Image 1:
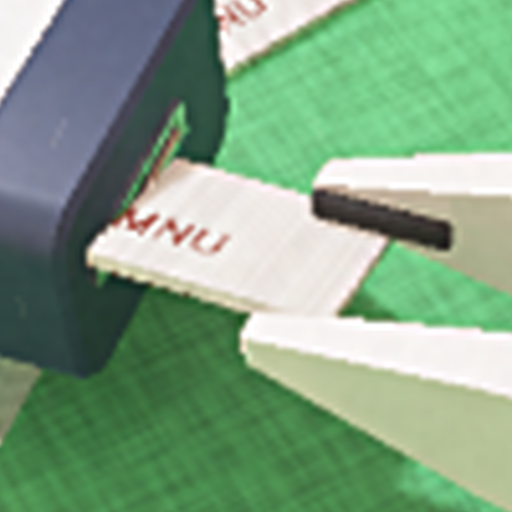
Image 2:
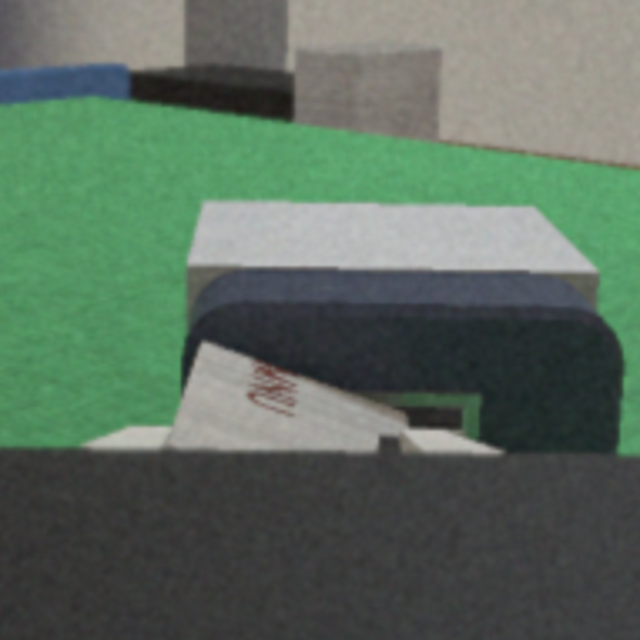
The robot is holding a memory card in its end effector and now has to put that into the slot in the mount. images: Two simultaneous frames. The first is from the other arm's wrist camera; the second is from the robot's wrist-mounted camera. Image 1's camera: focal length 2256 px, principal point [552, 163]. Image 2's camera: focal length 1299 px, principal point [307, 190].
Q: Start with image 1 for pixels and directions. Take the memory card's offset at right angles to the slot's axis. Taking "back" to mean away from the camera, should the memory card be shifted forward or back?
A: back
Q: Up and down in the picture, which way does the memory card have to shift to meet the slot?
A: Up
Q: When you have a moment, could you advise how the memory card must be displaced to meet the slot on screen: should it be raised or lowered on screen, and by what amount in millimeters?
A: Raised, 2.5 mm
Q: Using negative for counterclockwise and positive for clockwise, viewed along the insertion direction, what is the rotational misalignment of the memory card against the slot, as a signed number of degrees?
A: +19°
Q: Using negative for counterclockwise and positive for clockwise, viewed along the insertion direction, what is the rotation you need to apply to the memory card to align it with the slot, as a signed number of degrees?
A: -19°
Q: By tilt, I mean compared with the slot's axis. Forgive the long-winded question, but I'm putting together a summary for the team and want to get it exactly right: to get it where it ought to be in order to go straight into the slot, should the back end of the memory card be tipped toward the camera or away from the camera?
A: Away
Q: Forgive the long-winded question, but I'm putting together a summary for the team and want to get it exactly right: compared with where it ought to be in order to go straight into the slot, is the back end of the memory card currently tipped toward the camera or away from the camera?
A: Toward
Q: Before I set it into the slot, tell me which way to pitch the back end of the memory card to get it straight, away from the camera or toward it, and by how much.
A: Away from the camera by 2°
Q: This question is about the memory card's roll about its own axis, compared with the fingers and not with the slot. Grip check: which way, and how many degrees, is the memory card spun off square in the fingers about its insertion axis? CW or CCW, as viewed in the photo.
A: CW 19°
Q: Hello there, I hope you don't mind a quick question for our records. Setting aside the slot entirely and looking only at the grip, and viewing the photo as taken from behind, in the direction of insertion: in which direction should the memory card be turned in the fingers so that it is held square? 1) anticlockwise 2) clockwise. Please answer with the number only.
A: 1
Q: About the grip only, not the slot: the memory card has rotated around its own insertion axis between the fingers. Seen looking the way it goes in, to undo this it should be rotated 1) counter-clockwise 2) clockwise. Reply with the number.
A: 1
